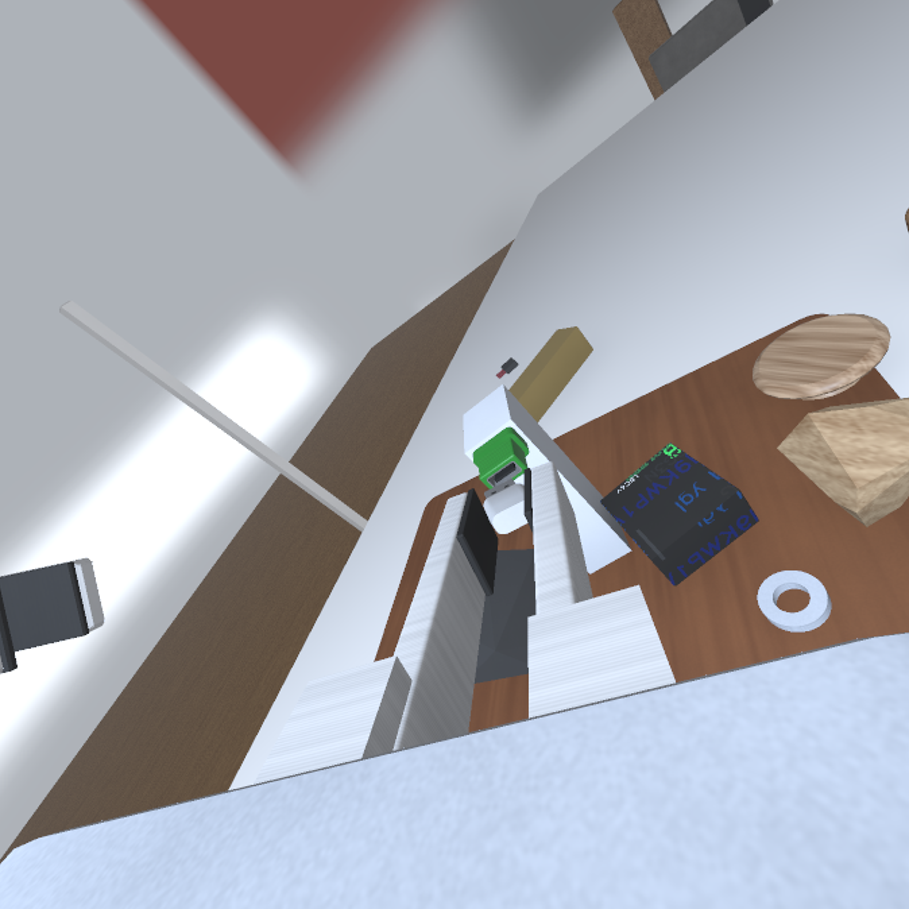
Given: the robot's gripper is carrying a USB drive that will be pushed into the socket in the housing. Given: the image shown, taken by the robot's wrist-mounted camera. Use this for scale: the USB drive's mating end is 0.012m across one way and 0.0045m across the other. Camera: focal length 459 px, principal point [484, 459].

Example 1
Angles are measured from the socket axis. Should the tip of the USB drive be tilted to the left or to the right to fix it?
The tip should be tilted to the right.
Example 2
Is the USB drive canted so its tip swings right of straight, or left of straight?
Left
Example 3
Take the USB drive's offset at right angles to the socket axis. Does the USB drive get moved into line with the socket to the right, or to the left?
right
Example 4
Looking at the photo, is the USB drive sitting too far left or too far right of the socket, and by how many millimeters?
Too far left, 2.4 mm
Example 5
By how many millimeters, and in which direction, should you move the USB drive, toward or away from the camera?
2.2 mm toward the camera
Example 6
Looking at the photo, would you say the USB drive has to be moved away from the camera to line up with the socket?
No
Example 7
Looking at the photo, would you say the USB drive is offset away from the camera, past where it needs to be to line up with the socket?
Yes
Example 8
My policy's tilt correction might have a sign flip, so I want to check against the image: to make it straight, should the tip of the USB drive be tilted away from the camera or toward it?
The tip should be tilted toward the camera.
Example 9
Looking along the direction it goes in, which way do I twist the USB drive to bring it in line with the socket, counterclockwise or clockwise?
Twist it 15.9° counterclockwise.
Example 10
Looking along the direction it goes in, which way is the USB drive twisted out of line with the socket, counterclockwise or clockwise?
It's twisted 15.9° clockwise out of line.
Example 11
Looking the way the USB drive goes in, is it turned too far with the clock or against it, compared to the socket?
With it
